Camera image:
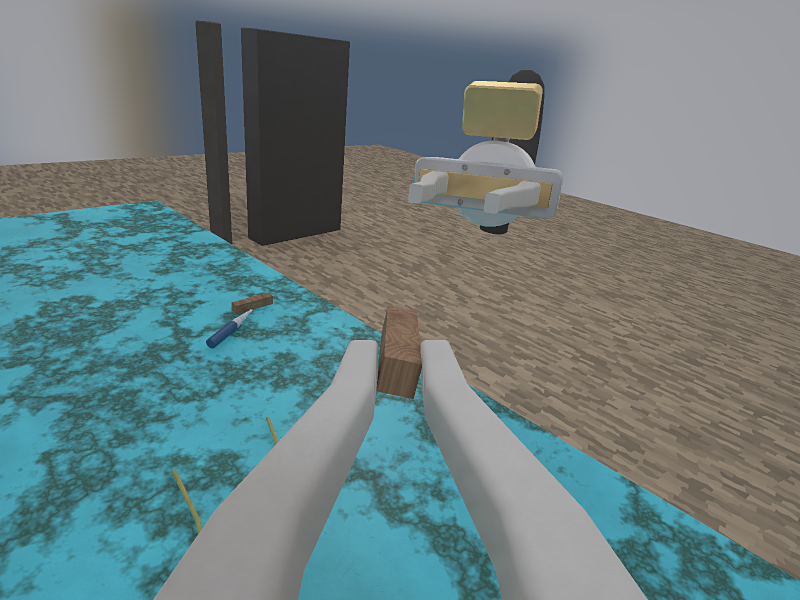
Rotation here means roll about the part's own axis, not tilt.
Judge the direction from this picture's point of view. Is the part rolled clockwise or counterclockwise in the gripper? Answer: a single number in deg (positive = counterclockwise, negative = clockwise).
-13
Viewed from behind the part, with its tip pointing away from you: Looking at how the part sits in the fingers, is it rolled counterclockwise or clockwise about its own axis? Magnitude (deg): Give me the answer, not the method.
Clockwise, 13°
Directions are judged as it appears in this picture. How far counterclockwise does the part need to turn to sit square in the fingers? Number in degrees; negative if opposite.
+13
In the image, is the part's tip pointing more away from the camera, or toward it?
Away
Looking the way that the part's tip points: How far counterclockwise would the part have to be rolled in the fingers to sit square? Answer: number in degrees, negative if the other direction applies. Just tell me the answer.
+13
